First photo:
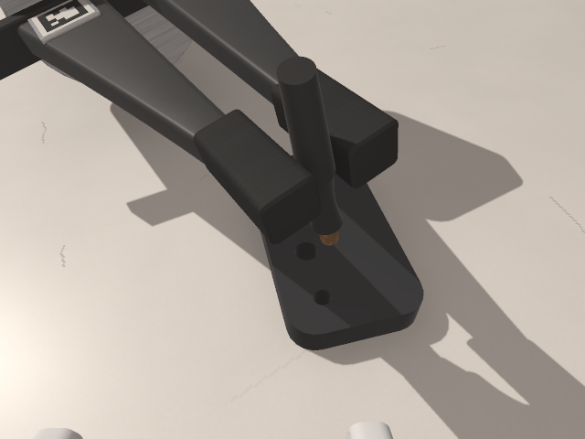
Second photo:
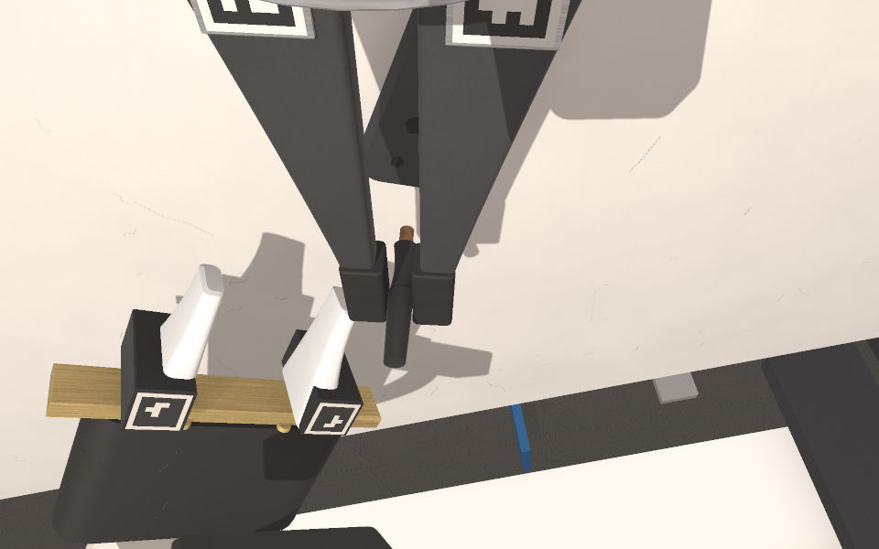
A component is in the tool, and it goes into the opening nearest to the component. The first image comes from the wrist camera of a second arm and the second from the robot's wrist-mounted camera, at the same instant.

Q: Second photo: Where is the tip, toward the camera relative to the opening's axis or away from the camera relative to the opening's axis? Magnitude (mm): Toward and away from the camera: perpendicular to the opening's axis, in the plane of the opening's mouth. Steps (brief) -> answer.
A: The second photo: tip at (407, 229), opening at (397, 162)
The first photo: tip at (329, 237), opening at (322, 297)
Let g be the gap along the axis, d the offset away from the second photo's camera, and s the offset to the right in the second photo
s ≈ 0.0 mm
In the second photo it looks 19.1 mm out along the axis: 0.74 g + 0.67 d = 19.1
In the first photo it looks 12.5 mm out along the axis: 0.53 g - 0.61 d + 0.59 s = 12.5
Solving: g = 24.8 mm, d = 1.1 mm
Final answer: Away, 1.1 mm
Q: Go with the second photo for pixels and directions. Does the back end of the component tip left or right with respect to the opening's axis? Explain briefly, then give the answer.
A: Tip at (407, 229)
30 mm back along its center line: (398, 321)
If it were straight, that would be at (420, 322)
The difference has a component of 21.4 px left
At about 3.86 px/mm, that's 21.4 / 3.86 = 5.5 mm
Its back end leans asin(5.5 / 30) = 11° that way, so its tip points right
Final answer: Left
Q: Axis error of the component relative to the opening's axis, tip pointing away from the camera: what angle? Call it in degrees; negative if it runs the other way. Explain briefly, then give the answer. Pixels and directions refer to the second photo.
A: If it were straight, the component would be seen about 54° from end-on
It's seen about 53° from end-on
Its back end leans 54 - 53 = 1° toward the camera, so its tip points away from the camera
Final answer: 1
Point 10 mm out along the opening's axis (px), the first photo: (323, 274)
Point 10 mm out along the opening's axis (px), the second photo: (401, 187)
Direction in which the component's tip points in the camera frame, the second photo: [0.05, -0.84, 0.55]
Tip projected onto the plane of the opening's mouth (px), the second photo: (398, 164)
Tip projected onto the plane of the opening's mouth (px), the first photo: (324, 300)
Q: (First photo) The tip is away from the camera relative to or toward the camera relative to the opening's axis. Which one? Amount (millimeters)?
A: Toward, 0.8 mm
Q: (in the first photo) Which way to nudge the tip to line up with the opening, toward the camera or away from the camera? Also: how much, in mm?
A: Away, 0.8 mm
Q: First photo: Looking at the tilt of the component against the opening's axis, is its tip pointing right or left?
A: Right
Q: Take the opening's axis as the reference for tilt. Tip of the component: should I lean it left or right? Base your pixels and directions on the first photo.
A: Left.
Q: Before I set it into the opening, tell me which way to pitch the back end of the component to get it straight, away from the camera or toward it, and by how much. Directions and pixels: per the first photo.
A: Away from the camera by 6°
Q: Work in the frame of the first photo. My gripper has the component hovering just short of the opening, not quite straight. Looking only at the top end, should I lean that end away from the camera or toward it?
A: Away from the camera.
